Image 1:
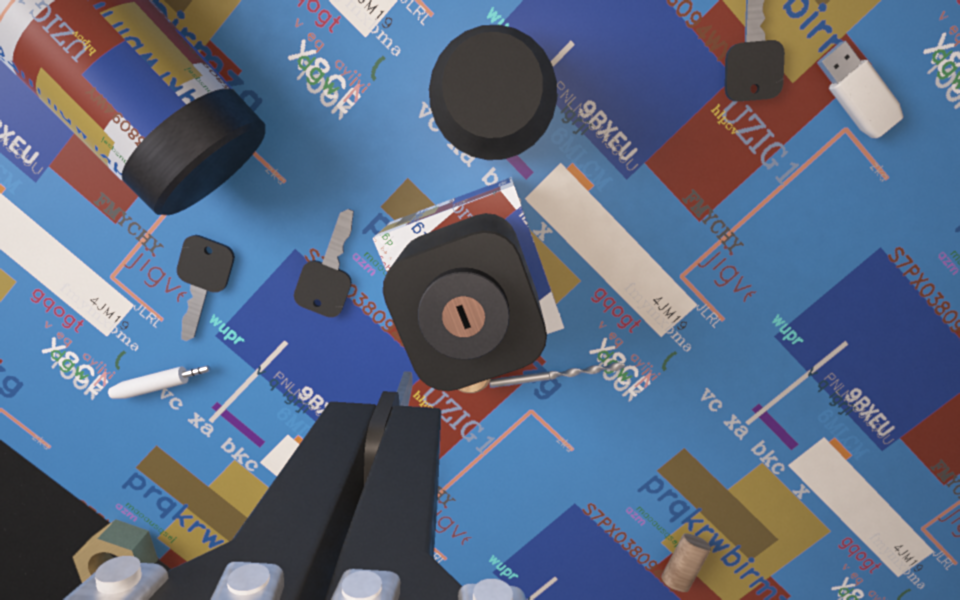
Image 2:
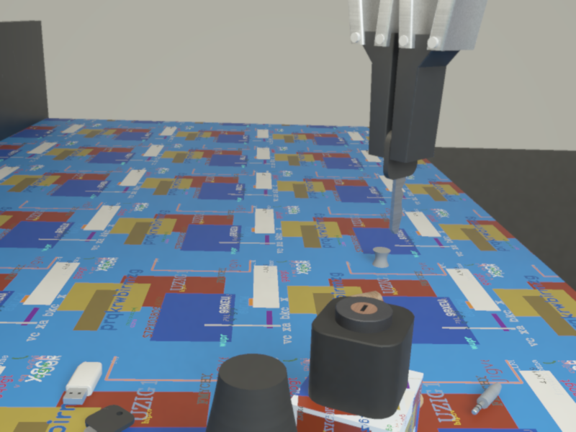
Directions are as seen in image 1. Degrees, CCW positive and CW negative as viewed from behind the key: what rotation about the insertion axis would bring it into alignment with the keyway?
24°
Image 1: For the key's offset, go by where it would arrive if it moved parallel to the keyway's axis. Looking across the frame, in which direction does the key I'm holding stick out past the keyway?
To the left.
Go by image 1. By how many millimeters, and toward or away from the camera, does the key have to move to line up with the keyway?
7.1 mm toward the camera.
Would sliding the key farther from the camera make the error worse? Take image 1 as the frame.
Yes
